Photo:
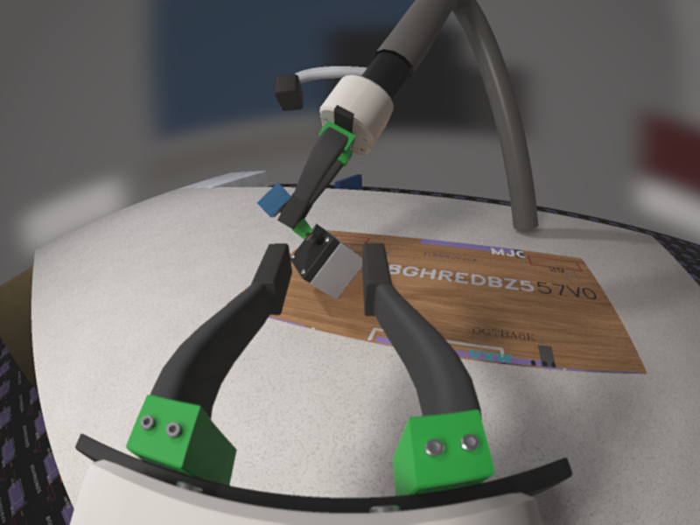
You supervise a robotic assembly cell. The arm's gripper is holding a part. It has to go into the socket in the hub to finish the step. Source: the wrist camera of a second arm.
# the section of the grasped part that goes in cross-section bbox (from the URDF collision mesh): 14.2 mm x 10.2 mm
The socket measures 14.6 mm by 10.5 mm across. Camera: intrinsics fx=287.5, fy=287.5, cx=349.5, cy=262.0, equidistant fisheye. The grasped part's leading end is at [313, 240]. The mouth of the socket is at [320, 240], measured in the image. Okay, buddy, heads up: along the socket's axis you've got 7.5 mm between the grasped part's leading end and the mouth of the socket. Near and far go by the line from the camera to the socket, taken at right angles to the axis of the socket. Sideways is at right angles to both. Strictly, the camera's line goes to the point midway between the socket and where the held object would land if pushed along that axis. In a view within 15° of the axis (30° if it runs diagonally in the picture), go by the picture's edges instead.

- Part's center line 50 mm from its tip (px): [280, 204]
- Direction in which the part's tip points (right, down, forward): [0.67, 0.71, 0.20]
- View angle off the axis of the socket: 63°
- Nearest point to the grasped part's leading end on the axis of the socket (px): [315, 237]
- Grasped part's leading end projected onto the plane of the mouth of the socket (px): [319, 244]
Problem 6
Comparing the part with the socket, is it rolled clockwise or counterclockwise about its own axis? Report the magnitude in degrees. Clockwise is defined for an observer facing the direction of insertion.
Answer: Can't tell exactly from this view: somewhere between 9° clockwise and 24° counterclockwise. I'd look again from closer, or from another side.
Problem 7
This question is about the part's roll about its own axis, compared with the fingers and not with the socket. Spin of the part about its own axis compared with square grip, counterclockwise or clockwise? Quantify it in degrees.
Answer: Hard to tell from this view: somewhere between 14° clockwise and 20° counterclockwise. A closer look or another angle would help.
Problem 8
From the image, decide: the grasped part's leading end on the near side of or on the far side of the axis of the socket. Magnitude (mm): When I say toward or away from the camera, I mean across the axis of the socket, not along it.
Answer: Unclear from this view: somewhere between 4.0 mm to the near side and 6.0 mm to the far side. A closer look or another angle would help.
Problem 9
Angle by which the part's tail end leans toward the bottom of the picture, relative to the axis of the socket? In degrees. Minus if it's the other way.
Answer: -11
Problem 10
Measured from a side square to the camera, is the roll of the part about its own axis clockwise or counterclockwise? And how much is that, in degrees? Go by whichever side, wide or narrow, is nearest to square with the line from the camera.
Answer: Hard to tell from this view: somewhere between 19° clockwise and 15° counterclockwise. A closer look or another angle would help.
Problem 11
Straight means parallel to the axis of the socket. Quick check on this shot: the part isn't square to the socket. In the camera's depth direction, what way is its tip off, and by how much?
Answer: Toward the camera, 22°
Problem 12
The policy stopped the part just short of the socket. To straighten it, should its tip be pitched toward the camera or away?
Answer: Its tip should be pitched away from the camera.
